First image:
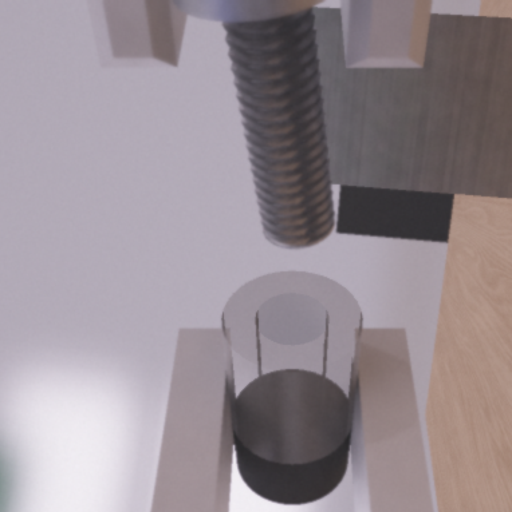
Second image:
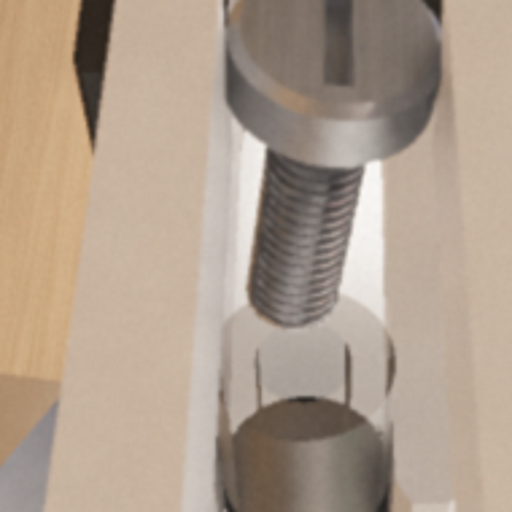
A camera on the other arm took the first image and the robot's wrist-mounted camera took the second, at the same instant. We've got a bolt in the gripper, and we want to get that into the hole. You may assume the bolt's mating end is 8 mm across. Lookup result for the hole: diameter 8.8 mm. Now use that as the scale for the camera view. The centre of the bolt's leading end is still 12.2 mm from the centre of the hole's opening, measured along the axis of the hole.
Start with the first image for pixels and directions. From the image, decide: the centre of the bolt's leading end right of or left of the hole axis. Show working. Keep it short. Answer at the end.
Tip at (299, 227), hole at (292, 318)
Gap along the axis ≈ 12.2 mm
Pushed straight in, it lands at (298, 309)
Its miss has a component of 6.4 px right
Scale that way ≈ 8.38 px/mm
Offset = 6.4 / 8.38 = 0.8 mm
=> Right

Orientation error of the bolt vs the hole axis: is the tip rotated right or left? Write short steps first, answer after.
Tip at (299, 227)
20 mm back along its center line: (271, 41)
If it were straight, that would be at (301, 40)
The difference has a component of 29.2 px left
At about 11.58 px/mm, that's 29.2 / 11.58 = 2.5 mm
Its tail end leans asin(2.5 / 20) = 7° that way, so its tip points right
=> Right

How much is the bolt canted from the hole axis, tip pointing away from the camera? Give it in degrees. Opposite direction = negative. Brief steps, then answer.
Tip at (299, 227)
20 mm back along its center line: (271, 41)
If it were straight, that would be at (301, 40)
The difference has a component of 1.1 px away from the camera
At about 5.55 px/mm, that's 1.1 / 5.55 = 0.2 mm
Its tail end leans asin(0.2 / 20) = 1° that way, so its tip points toward the camera
=> -1

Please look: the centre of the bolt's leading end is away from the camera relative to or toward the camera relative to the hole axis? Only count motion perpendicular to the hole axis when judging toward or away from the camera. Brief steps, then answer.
The first image: tip at (299, 227), hole at (292, 318)
The second image: tip at (291, 293), hole at (303, 361)
Let g be the gap along the axis, d the offset away from the first image's camera, and s the offset to the right in the first image
s ≈ 0.8 mm
In the first image it looks 9.7 mm out along the axis: 0.71 g + 0.71 d = 9.7
In the second image it looks 5.6 mm out along the axis: 0.56 g - 0.83 d + 0.03 s = 5.6
Solving: g = 12.2 mm, d = 1.5 mm
=> Away
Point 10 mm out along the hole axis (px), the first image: (292, 252)
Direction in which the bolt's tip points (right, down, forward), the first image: [0.13, 0.63, 0.77]
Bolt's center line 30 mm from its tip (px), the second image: (337, 36)
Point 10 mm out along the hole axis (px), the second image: (301, 294)
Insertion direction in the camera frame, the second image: [0.00, 0.65, 0.76]
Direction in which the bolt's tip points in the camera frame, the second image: [-0.12, 0.64, 0.76]
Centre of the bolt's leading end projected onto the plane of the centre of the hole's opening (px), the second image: (294, 375)
